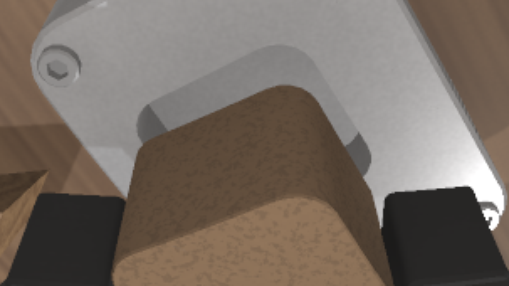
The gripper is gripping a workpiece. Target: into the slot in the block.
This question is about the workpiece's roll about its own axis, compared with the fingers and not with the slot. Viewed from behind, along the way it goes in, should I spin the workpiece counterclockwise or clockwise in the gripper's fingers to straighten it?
clockwise
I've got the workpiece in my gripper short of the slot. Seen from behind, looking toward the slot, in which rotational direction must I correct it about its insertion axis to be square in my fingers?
Clockwise
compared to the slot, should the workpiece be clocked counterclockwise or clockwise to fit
counterclockwise
